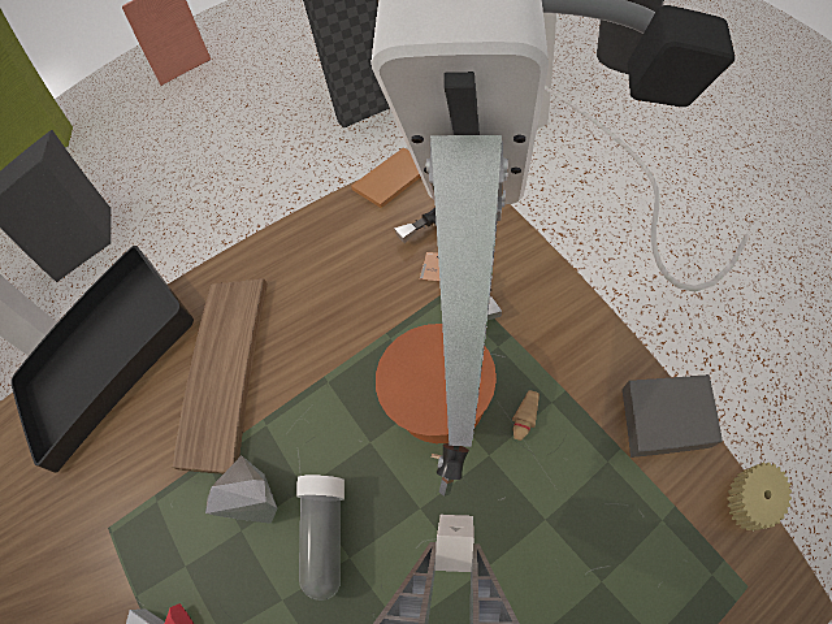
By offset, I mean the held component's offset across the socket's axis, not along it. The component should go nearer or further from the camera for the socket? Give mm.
Nearer, 9.2 mm.
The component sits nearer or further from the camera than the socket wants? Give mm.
Further, 9.2 mm.
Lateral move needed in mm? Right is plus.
5.5 mm
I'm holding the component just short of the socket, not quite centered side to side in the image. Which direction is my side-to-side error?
Leftward.
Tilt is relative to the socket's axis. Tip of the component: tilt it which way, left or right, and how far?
10.4° to the right
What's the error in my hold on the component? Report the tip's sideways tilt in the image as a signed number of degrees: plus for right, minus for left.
-10.4°
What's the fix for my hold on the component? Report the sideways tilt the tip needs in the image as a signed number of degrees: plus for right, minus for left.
10.4°
